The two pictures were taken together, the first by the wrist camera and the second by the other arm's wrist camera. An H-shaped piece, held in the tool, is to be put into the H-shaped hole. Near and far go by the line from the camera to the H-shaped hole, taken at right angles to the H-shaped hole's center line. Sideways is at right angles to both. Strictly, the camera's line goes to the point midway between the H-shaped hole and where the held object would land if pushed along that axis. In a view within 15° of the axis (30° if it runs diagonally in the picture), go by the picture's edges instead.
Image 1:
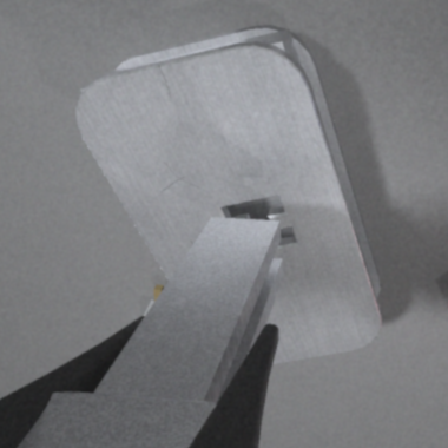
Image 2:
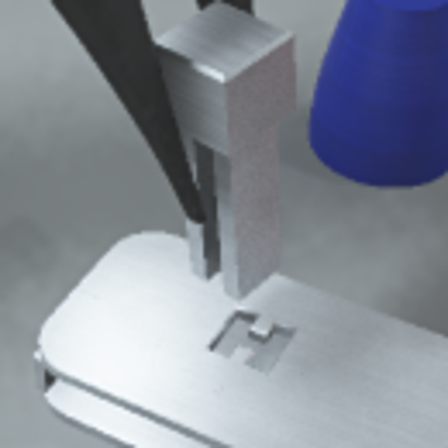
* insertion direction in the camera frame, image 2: [-0.01, 0.78, 0.63]
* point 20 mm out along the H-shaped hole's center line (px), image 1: [243, 278]
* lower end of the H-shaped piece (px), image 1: [248, 247]

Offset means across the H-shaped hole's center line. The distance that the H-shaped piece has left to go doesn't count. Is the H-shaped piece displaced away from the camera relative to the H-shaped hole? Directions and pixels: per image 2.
Yes

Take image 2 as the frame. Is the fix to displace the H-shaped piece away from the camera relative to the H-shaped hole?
No
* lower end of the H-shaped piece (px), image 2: [236, 270]
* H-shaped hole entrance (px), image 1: [259, 226]

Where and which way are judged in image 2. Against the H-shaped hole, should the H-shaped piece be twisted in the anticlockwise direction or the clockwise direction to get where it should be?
anticlockwise

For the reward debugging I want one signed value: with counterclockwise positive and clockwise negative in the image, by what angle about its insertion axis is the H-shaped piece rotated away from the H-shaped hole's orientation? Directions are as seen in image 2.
-15°
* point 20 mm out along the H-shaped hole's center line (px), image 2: [256, 281]
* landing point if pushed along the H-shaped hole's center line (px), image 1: [262, 204]
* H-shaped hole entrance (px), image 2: [251, 338]

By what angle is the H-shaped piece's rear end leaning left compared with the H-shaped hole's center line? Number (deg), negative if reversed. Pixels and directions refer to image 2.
5
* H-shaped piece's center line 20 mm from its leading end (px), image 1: [218, 308]

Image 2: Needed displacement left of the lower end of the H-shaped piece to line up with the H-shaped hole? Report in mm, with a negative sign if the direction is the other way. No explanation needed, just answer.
-4.9

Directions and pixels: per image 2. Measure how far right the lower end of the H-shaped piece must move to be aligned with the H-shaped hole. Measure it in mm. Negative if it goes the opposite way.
4.9
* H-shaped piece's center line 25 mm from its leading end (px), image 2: [231, 192]

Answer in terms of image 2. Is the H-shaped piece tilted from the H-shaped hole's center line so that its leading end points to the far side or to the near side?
far side
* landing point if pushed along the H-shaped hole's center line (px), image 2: [233, 320]

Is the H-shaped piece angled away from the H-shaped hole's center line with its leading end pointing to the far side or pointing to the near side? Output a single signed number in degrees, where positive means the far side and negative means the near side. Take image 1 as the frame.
1
